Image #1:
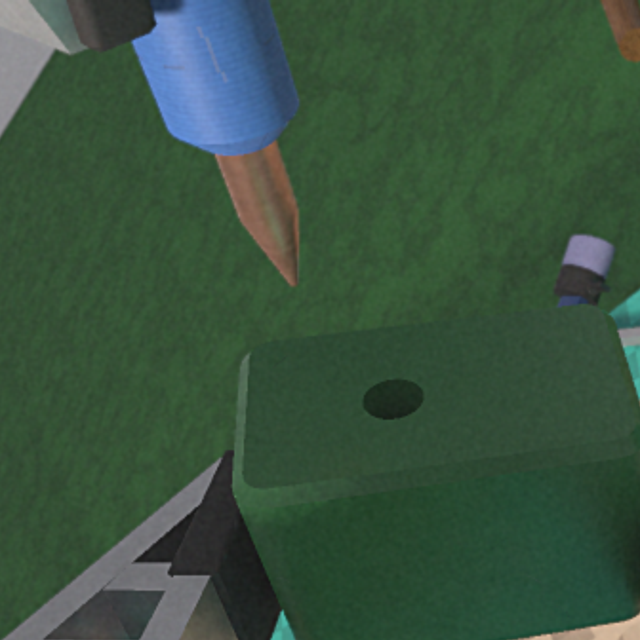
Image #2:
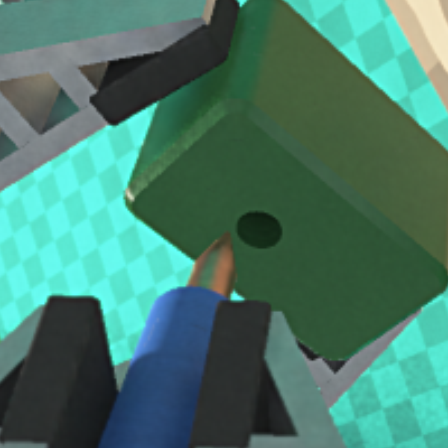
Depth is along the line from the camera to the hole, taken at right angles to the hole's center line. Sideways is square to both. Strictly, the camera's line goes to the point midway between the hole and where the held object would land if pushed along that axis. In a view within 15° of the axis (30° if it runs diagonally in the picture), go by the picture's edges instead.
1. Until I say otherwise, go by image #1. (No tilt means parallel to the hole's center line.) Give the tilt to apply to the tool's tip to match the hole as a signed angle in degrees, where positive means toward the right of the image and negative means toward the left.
-2.7°

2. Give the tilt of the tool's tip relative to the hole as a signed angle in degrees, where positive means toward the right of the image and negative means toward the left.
+2.7°

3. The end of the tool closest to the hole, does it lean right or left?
It leans right.

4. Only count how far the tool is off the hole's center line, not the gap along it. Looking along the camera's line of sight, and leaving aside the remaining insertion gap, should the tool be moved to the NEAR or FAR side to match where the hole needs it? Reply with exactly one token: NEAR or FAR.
NEAR

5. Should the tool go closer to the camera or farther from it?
Closer

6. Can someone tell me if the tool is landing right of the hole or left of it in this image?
It's landing left of it.
